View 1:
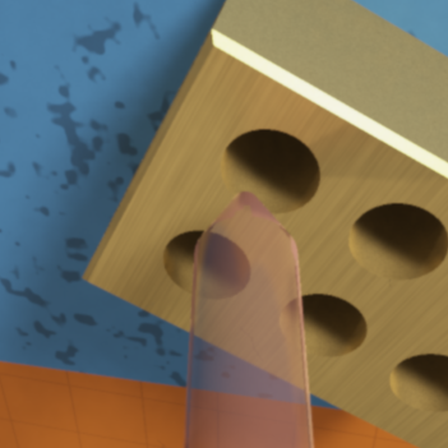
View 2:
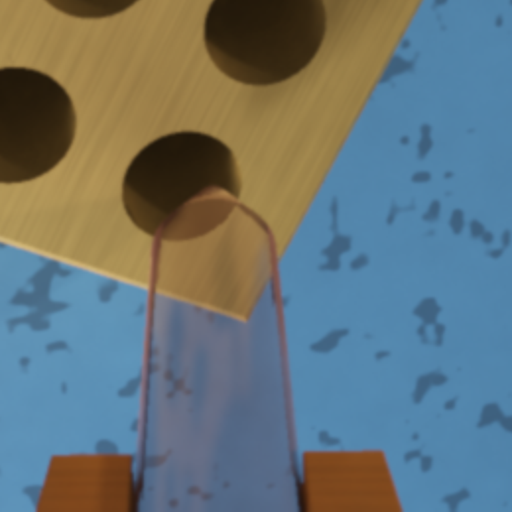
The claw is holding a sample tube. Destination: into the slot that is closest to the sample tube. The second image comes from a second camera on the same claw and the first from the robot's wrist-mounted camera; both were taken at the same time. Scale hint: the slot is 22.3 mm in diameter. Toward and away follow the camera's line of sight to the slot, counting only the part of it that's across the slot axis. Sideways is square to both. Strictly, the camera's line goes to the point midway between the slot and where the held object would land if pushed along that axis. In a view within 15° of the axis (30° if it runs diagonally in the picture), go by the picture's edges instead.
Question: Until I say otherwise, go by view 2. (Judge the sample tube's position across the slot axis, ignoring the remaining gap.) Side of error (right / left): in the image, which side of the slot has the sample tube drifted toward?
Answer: Right
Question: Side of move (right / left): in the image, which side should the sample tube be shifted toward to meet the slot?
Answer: Left
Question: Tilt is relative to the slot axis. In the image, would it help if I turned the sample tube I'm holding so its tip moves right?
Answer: No
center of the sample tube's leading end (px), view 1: (245, 201)
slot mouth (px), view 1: (269, 172)
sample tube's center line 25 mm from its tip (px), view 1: (246, 278)
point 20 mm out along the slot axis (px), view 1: (253, 228)
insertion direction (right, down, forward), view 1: [0.21, -0.66, 0.72]
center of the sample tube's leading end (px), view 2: (213, 199)
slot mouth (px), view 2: (182, 186)
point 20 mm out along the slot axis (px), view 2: (204, 243)
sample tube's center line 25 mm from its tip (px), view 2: (214, 276)
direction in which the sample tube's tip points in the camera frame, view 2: [0.00, -0.33, 0.94]
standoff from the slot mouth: 8.8 mm
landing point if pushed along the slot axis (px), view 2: (202, 176)
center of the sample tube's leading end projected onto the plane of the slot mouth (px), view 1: (252, 177)
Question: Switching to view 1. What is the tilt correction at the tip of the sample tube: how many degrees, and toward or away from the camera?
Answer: 3° toward the camera
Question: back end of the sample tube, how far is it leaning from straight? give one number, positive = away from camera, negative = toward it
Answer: -3°
